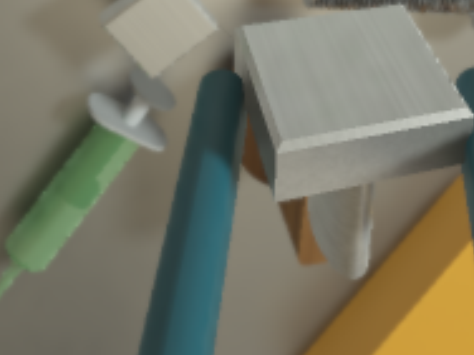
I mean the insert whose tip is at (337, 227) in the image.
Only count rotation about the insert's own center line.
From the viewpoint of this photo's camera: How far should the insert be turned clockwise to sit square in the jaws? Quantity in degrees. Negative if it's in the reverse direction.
+17
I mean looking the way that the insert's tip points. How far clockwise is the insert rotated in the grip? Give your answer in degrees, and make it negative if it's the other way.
-17
